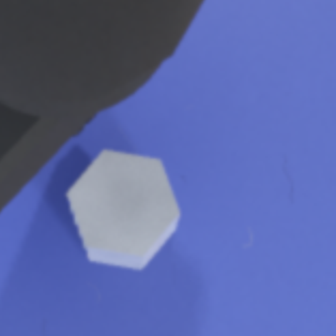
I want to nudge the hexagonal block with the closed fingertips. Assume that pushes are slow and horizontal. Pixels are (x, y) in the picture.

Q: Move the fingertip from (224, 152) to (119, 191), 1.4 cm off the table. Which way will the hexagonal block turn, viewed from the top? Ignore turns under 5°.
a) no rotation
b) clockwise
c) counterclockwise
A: c
